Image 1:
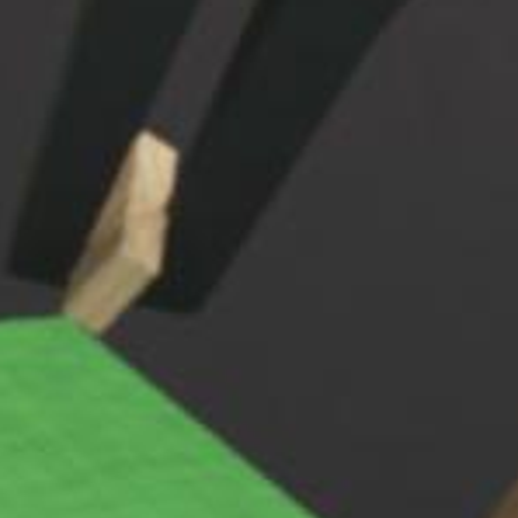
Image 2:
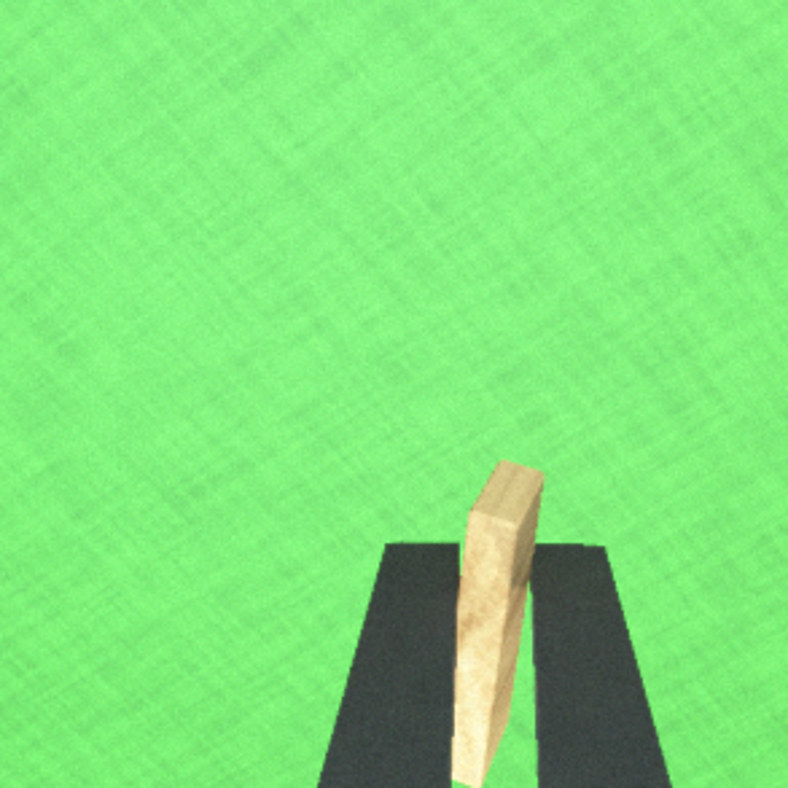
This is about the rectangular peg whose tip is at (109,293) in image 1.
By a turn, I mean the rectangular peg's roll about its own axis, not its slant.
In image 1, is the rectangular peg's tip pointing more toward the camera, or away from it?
Toward
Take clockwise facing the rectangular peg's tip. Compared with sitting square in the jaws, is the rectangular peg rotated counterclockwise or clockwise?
Clockwise
